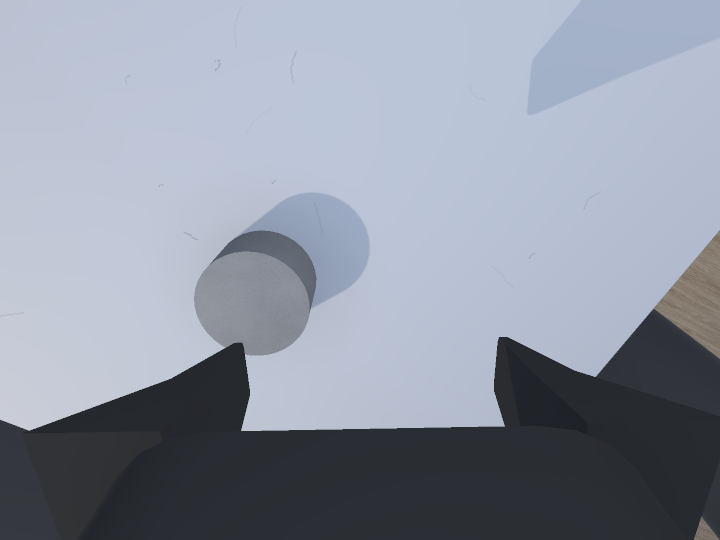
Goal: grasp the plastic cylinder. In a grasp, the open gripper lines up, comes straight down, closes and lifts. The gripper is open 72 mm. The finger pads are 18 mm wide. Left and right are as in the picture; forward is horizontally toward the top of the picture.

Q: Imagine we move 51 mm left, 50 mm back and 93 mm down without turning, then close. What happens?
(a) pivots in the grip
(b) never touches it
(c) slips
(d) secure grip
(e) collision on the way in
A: c

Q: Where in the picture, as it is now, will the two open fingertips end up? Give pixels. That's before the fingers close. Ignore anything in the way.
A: [200, 349] and [339, 346]

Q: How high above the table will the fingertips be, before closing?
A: 15 mm

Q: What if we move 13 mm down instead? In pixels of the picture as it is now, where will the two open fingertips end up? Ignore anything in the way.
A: [256, 344] and [484, 339]

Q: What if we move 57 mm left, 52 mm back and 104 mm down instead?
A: [195, 341] and [328, 338]
